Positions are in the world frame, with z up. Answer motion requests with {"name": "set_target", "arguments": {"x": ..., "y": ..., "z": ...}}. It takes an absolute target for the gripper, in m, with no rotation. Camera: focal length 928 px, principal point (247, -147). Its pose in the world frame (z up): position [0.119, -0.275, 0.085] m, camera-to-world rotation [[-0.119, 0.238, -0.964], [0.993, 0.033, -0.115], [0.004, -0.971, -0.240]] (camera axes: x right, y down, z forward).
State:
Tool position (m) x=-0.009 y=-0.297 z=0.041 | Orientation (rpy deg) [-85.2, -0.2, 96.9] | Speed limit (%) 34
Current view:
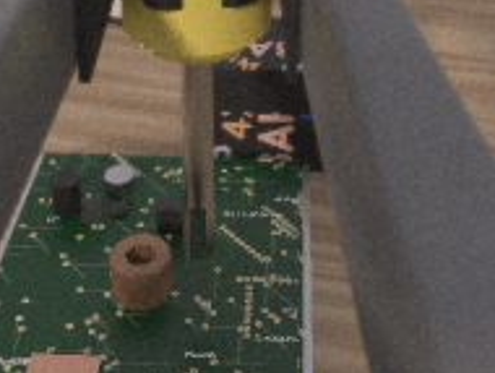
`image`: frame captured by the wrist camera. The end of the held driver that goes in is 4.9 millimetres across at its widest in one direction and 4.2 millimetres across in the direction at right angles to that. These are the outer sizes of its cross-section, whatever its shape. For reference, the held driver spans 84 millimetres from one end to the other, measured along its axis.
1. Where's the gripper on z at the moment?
0.041 m
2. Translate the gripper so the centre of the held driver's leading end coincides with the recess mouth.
{"name": "set_target", "arguments": {"x": -0.011, "y": -0.307, "z": 0.038}}
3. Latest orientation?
[-85.2, -0.2, 96.9]
